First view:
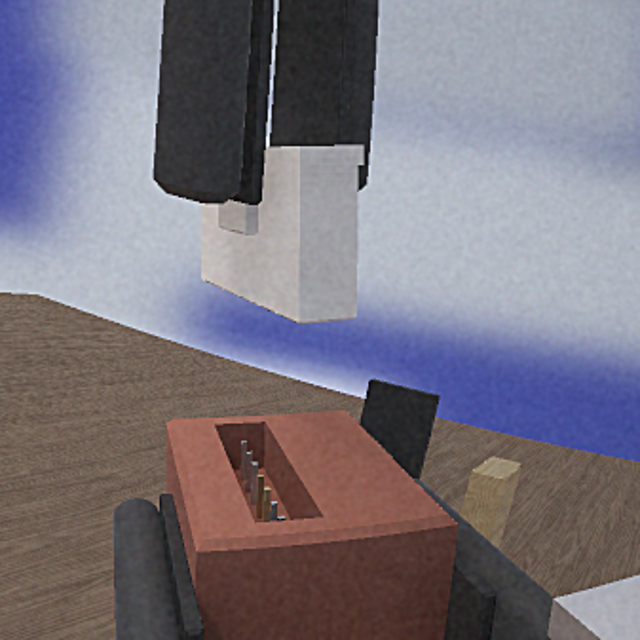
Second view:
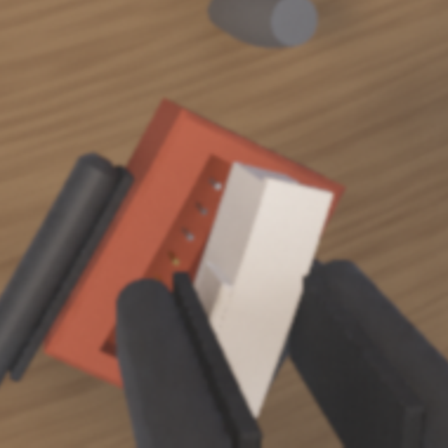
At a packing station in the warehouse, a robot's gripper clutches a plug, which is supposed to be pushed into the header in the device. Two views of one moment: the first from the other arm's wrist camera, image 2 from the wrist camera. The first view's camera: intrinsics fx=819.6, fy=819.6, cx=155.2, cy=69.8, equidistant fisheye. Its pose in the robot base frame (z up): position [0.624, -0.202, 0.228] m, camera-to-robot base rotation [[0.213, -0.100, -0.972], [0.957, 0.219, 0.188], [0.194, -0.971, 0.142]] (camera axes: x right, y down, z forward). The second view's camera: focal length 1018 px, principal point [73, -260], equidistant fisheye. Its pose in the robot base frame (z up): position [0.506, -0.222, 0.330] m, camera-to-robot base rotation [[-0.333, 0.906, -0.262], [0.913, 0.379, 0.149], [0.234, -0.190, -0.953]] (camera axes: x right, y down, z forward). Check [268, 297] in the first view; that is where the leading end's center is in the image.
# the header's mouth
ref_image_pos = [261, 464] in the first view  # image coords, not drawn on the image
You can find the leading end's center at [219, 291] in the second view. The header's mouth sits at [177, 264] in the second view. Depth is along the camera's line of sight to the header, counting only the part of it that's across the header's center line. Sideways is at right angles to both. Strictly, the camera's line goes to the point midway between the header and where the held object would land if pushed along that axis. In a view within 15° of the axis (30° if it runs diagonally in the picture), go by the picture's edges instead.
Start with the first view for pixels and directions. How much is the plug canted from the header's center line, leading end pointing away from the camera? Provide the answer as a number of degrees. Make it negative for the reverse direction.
0
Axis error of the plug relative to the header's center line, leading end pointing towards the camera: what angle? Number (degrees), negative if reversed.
0
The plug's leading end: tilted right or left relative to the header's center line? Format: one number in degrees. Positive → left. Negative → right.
0
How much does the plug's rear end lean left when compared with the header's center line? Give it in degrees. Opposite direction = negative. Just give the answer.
0
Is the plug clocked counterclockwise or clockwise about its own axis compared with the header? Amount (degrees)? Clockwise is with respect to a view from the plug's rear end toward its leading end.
Counterclockwise, 11°
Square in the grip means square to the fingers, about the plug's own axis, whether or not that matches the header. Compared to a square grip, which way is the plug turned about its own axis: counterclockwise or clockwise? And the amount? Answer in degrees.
Clockwise, 19°
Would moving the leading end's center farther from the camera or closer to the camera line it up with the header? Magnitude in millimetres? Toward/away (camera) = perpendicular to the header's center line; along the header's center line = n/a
Closer, 3 mm
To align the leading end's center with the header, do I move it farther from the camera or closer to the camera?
Closer
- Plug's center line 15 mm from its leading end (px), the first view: [268, 174]
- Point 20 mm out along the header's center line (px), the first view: [264, 308]
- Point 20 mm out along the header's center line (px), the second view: [201, 303]
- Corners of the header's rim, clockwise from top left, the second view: [210, 153], [255, 174], [144, 371], [98, 350]
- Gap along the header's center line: 21 mm
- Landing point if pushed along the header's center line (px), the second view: [191, 253]
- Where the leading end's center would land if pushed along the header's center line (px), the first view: [265, 457]
